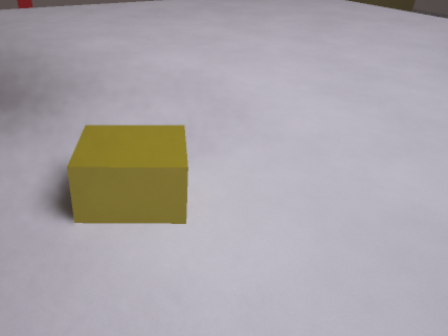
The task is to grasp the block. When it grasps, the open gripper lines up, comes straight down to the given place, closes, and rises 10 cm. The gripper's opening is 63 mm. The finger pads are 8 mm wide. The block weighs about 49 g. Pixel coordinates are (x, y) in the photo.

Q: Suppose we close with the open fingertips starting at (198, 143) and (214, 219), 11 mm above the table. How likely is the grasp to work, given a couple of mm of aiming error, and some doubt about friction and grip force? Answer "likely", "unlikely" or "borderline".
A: unlikely
